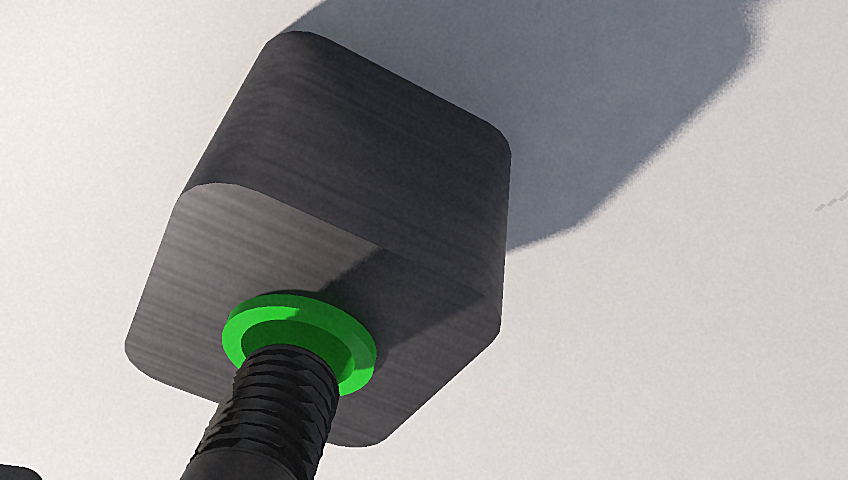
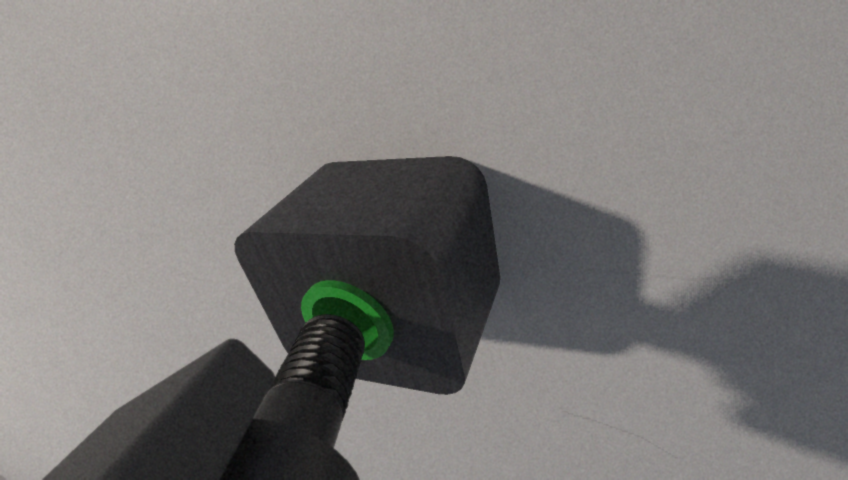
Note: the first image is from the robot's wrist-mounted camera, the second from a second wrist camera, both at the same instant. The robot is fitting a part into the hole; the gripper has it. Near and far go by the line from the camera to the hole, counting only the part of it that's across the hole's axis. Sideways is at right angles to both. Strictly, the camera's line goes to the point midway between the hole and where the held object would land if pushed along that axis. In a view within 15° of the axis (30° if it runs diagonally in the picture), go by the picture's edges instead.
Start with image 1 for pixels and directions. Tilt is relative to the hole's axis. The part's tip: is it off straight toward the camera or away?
Away, by 18°.
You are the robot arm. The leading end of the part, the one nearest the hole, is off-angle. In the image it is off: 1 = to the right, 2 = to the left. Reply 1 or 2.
1
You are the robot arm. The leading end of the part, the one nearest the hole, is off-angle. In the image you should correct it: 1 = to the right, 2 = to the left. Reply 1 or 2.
2
